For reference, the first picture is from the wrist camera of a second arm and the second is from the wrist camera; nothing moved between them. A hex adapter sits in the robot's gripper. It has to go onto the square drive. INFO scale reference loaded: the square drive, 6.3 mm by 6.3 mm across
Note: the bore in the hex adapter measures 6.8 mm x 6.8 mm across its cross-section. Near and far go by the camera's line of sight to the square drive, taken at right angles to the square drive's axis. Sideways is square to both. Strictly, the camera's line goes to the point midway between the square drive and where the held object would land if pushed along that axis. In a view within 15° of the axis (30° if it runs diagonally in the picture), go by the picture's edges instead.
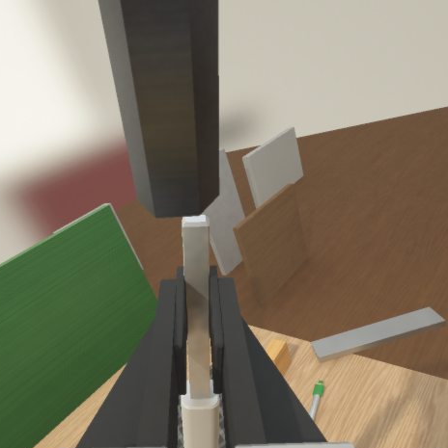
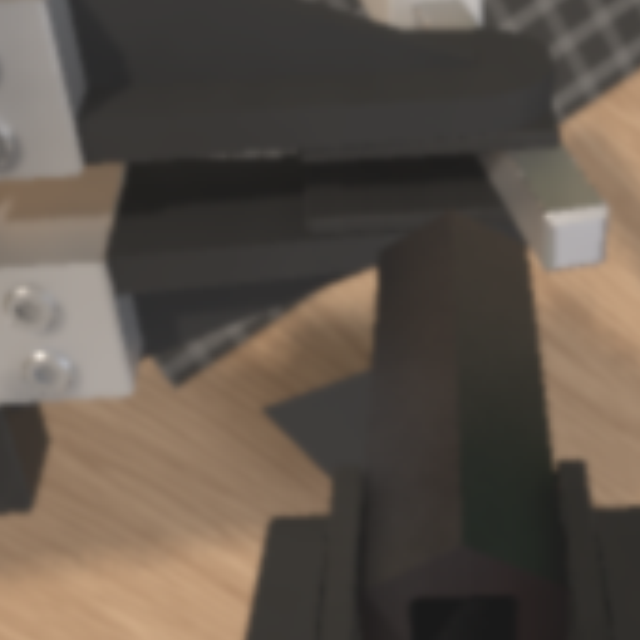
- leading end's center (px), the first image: (178, 198)
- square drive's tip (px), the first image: (195, 218)
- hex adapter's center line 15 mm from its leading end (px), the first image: (169, 108)
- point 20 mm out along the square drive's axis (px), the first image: (193, 122)
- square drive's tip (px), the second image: (578, 243)
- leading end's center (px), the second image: (454, 285)
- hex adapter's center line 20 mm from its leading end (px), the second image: (457, 417)
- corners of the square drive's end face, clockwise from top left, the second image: (552, 222), (605, 214), (602, 263), (551, 271)
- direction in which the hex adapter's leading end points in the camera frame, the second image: [-0.01, -0.65, 0.76]
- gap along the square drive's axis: 9 mm
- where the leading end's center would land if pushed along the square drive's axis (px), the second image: (431, 237)
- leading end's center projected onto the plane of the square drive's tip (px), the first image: (180, 243)
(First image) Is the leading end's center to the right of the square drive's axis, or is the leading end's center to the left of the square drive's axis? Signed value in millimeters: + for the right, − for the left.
-3
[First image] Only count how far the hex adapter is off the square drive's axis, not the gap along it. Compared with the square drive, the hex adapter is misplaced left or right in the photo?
Left
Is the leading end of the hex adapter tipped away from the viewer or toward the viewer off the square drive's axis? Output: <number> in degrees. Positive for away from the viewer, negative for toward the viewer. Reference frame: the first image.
13
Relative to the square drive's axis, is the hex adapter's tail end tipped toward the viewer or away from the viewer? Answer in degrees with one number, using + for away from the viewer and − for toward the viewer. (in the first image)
-13
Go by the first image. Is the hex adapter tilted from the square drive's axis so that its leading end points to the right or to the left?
right
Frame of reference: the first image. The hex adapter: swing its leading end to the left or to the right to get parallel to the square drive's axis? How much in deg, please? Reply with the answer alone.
2 degrees left
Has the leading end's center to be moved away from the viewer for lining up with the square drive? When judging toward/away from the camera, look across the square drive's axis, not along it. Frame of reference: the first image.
yes
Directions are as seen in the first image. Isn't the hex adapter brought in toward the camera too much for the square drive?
Yes
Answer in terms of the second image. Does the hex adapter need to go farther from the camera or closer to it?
Farther from the camera, by 9 mm.
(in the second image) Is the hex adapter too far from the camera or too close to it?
Too close to the camera, by 9 mm.
